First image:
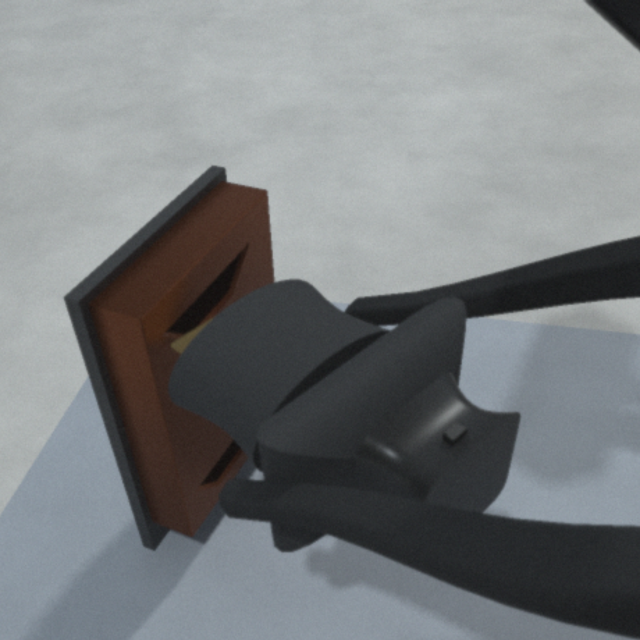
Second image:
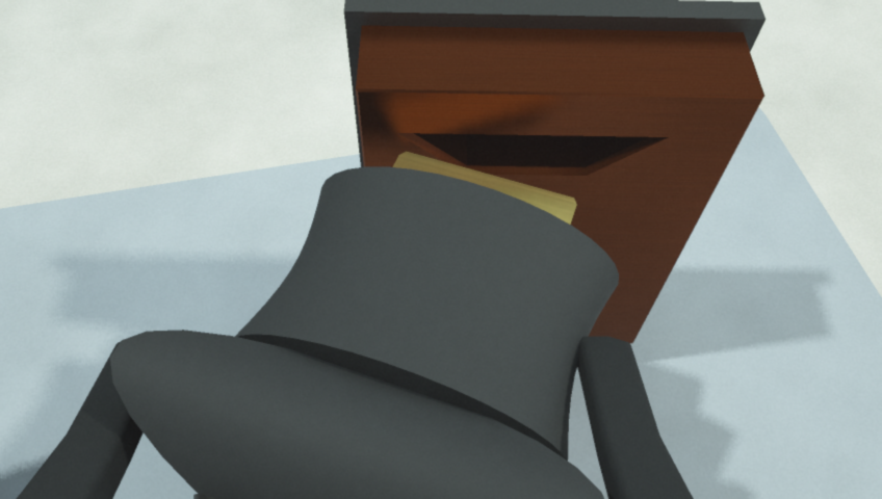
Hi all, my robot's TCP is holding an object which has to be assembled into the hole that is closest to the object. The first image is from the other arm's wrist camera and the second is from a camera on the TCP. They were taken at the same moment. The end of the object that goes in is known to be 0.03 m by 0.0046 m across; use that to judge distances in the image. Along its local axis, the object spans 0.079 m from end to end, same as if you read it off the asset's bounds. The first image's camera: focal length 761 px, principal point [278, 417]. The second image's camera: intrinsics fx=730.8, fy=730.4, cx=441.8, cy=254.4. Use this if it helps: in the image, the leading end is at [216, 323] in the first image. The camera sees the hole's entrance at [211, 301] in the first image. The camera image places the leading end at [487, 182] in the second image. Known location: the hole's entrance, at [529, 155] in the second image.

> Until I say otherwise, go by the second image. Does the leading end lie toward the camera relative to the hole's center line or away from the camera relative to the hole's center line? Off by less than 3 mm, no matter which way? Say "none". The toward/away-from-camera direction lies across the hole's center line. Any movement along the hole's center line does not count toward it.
none
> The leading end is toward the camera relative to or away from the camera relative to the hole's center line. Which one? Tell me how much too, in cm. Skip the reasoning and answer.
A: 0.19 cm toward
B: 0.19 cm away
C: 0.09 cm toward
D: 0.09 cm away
C
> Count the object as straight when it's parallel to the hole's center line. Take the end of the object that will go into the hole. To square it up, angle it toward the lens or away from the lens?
Toward the lens
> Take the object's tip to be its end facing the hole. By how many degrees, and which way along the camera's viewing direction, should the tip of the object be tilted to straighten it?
3° toward the camera
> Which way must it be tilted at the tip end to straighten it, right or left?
left
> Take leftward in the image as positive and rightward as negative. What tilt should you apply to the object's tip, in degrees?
20°
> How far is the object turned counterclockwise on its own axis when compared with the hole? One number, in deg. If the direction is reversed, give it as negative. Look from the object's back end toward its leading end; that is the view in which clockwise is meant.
1
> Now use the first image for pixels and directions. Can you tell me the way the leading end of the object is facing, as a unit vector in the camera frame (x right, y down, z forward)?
[-0.68, -0.49, 0.55]
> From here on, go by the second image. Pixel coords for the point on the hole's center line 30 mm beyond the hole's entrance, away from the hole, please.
[542, 311]
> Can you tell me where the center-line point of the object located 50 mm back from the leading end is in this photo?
[366, 466]
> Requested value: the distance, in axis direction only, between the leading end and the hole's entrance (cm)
0.59 cm
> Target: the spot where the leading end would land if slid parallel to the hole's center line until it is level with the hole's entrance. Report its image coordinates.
[486, 155]
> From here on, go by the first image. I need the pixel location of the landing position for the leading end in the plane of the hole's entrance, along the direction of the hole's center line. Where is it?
[196, 317]
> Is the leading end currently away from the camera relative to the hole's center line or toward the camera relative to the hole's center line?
toward
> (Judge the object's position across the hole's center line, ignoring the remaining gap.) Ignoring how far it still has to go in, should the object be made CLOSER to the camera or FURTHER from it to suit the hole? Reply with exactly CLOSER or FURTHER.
FURTHER
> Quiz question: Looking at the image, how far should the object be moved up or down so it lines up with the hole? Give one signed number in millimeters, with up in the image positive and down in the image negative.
+5.0 mm
